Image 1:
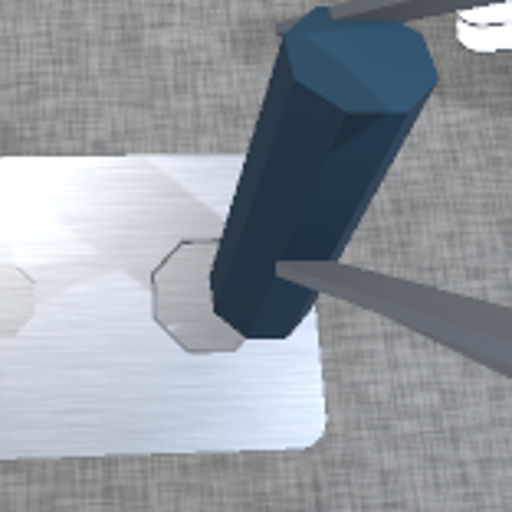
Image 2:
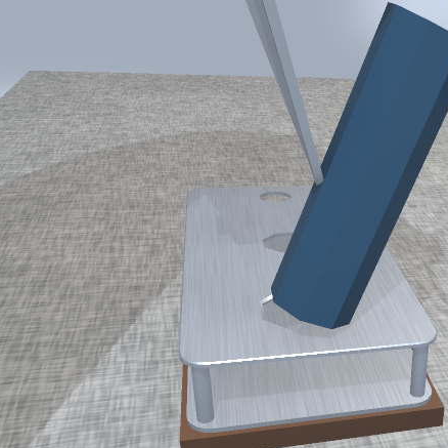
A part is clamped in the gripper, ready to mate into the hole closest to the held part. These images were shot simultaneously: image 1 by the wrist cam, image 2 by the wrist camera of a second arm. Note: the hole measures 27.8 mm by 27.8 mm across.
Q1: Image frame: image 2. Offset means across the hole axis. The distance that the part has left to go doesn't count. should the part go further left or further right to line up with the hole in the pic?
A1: further left

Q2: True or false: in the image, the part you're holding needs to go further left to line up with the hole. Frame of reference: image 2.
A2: True

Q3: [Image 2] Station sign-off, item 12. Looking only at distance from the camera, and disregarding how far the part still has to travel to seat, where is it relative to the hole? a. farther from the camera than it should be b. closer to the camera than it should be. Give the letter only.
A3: b

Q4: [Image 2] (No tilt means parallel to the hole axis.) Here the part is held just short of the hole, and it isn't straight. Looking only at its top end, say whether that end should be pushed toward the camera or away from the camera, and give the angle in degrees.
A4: Toward the camera, 4°

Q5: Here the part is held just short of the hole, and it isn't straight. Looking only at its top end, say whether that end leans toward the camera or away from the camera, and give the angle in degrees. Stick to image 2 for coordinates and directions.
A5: Away from the camera, 4°

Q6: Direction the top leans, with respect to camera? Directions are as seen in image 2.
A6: Away from the camera.

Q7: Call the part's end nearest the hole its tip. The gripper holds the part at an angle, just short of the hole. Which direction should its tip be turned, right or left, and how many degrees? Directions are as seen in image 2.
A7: Right, 22 degrees
